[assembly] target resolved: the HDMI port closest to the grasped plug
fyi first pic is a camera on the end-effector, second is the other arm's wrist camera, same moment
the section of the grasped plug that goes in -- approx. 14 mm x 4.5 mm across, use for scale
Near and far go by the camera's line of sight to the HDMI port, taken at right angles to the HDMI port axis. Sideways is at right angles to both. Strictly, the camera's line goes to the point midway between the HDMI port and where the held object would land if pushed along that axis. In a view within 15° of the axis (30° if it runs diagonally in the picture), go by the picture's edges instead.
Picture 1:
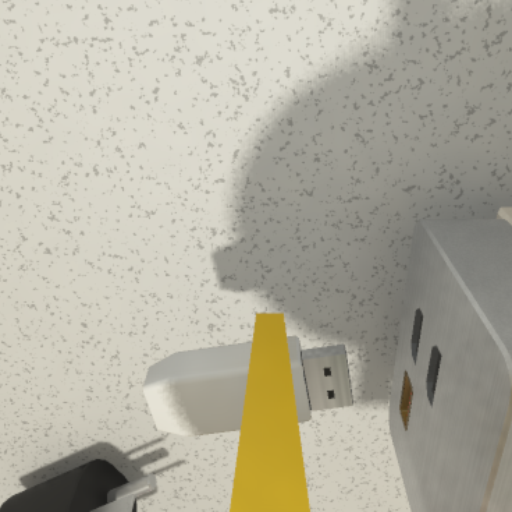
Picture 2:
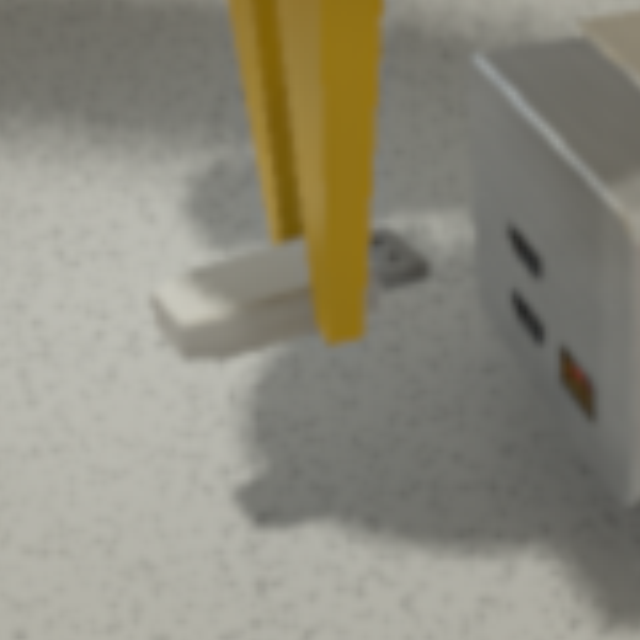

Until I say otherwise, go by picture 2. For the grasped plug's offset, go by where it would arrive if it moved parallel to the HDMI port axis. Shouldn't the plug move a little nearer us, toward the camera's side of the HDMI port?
Yes
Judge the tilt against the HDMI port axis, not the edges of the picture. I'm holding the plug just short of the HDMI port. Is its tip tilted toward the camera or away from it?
Away from the camera.
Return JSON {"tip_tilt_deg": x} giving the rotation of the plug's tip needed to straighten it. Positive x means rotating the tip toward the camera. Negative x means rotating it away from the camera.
{"tip_tilt_deg": 8.7}
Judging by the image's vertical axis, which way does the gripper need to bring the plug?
Down
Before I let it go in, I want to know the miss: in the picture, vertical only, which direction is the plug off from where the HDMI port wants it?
Up
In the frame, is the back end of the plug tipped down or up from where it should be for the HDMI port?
down
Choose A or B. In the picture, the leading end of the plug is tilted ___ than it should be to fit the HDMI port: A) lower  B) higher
B
